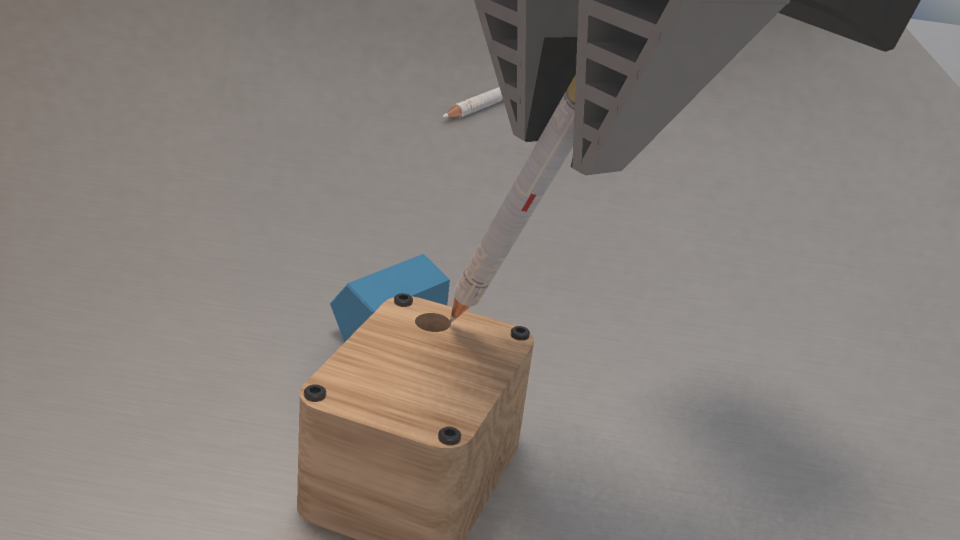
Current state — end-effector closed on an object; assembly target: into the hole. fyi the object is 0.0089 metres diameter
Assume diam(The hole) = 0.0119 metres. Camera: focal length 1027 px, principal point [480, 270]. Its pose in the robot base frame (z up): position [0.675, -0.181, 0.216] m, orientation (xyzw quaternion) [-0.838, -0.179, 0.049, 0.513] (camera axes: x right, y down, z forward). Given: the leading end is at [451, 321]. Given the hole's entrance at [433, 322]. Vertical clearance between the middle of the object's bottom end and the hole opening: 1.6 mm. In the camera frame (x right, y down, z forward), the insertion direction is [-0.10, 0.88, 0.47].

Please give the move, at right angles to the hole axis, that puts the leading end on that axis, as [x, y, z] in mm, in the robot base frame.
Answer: [-5.8, -1.2, 0.0]
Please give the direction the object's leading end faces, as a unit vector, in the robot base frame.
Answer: [-0.37, 0.23, -0.90]
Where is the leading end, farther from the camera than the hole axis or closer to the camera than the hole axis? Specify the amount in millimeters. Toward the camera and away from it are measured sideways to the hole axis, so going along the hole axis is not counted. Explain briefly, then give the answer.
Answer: Leading end at [451, 321], hole at [433, 322]
Gap along the axis ≈ 1.6 mm
Pushed straight in, it lands at [450, 325]
Its miss has a component of 1.3 px closer to the camera
Scale that way ≈ 1.6 px/mm
Offset = 1.3 / 1.6 = 0.8 mm
So: 0.8 mm closer
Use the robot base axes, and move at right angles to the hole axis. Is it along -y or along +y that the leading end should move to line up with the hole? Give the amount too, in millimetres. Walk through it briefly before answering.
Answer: Move right ≈ -5.9 mm, along [0.94, 0.33, 0.00]
Move farther from the camera ≈ 0.8 mm, along [-0.33, 0.94, 0.00]
y: -5.9 × 0.33 + 0.8 × 0.94 = -1.2 mm
So: 1.2 mm -y
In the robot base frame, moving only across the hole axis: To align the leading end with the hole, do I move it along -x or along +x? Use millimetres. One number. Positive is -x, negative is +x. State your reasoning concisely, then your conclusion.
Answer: Move right ≈ -5.9 mm, along [0.94, 0.33, 0.00]
Move farther from the camera ≈ 0.8 mm, along [-0.33, 0.94, 0.00]
x: -5.9 × 0.94 + 0.8 × -0.33 = -5.8 mm
So: 5.8
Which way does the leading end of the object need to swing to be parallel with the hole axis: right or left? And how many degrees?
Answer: 16° right
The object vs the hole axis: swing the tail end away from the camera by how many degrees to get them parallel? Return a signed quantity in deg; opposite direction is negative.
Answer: 21
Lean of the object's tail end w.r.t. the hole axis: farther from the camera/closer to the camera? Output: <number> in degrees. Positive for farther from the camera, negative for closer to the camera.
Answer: -21
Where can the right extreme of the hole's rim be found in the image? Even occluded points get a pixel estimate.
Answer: [451, 324]
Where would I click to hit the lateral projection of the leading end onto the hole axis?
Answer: [433, 318]
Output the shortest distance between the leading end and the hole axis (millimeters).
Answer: 5.9
